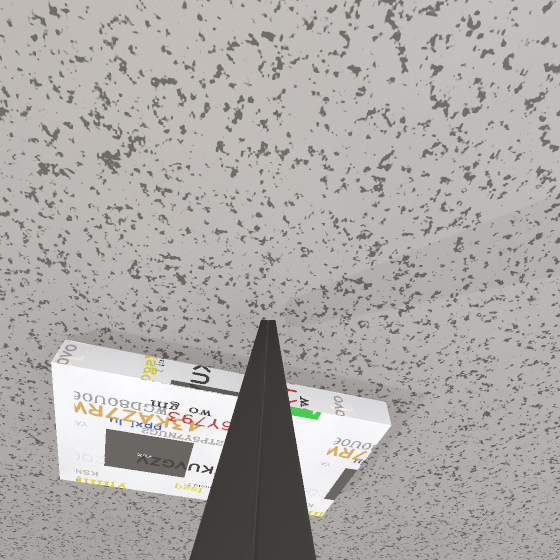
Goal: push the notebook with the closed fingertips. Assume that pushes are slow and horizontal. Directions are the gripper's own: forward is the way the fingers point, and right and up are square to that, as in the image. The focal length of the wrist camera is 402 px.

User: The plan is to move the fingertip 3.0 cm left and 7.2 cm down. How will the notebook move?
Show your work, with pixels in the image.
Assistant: The push goes from (269, 330) to (219, 433).
In the image, it goes mostly down.
The center of mass is at (214, 442).
The push's line passes through the center of mass.
Pushing down, through the center of mass, slides it with almost no turn.
Answer: It slides along with almost no turn.

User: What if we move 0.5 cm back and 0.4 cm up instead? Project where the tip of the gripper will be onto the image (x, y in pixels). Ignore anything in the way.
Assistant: (268, 332)

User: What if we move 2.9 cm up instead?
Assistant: (264, 272)
